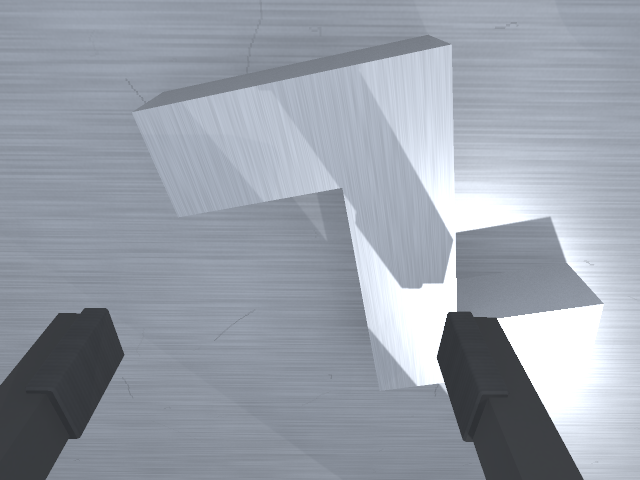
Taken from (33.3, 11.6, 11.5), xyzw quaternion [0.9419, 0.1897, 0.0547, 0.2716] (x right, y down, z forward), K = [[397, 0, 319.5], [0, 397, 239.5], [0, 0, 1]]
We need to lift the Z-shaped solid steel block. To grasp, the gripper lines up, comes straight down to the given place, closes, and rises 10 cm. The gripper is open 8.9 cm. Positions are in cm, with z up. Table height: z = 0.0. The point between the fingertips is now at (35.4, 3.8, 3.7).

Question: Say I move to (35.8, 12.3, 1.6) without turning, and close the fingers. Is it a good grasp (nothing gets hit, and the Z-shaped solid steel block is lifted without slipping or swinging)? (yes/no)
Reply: no

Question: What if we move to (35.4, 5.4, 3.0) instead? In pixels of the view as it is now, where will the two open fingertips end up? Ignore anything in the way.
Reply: (136, 274) and (466, 277)

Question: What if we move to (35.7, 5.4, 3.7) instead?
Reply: (139, 293) and (486, 297)

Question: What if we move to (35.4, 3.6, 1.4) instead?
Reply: (147, 284) and (419, 287)

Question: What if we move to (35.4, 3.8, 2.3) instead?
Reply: (136, 299) and (429, 302)

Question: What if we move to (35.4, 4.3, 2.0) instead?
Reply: (144, 283) and (437, 286)

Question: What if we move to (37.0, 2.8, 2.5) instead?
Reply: (179, 339) and (456, 342)
